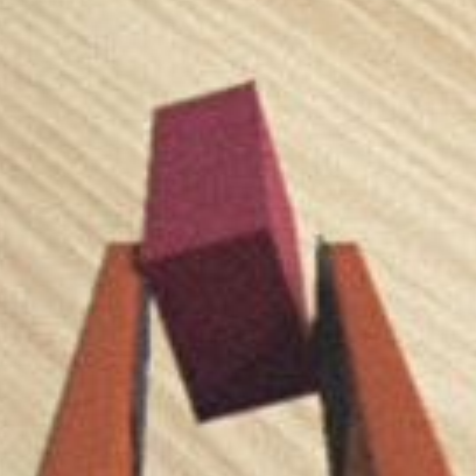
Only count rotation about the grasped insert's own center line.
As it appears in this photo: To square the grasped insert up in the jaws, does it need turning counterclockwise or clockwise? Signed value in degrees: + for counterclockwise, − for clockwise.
-17
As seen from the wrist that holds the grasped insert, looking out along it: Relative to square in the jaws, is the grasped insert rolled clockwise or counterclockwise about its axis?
Counterclockwise
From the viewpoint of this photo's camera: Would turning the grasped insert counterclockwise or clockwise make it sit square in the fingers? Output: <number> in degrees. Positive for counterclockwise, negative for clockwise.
-17
